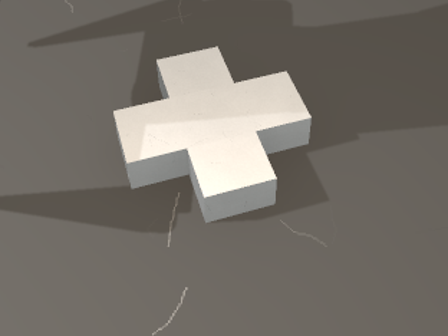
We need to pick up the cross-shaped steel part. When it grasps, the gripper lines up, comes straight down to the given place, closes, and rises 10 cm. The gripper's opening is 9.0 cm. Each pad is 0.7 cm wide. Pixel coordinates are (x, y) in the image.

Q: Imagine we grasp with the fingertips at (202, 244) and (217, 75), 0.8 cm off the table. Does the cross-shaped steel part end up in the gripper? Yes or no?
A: No
